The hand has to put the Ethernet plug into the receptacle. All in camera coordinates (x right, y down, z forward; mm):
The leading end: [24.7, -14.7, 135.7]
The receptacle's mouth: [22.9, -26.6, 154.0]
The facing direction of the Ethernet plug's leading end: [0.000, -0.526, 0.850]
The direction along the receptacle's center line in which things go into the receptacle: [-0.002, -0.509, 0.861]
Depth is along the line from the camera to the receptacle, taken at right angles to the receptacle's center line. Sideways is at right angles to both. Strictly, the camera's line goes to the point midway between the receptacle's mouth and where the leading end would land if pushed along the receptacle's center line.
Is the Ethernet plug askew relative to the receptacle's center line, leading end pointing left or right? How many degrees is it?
right, 1 degree
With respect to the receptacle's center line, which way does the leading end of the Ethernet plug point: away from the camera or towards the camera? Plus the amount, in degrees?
towards, 1 degree
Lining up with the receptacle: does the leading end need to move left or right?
left
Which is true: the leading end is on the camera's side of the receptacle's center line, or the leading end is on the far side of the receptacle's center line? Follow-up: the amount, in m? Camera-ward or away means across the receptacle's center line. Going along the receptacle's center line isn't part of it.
far side, 0.0014 m
